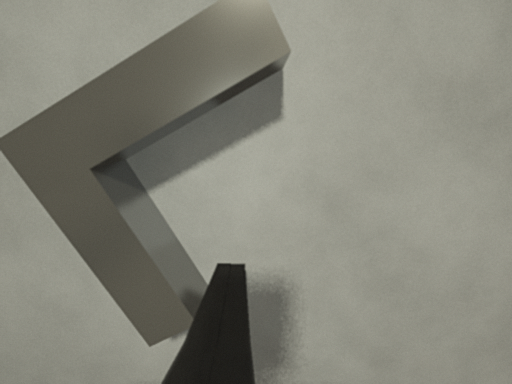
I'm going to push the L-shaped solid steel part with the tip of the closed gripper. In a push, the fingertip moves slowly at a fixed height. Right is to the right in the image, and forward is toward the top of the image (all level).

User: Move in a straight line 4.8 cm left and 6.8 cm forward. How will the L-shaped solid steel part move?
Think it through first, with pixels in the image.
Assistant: The push goes from (231, 271) to (101, 110).
In the image, it goes mostly up.
The center of mass is at (145, 167).
The push's line passes through the center of mass.
Pushing up, through the center of mass, slides it with almost no turn.
Answer: It slides along with almost no turn.

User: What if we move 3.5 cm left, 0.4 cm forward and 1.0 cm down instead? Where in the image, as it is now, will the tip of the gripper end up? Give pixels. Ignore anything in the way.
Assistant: (158, 252)

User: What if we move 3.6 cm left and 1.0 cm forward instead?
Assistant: (146, 250)
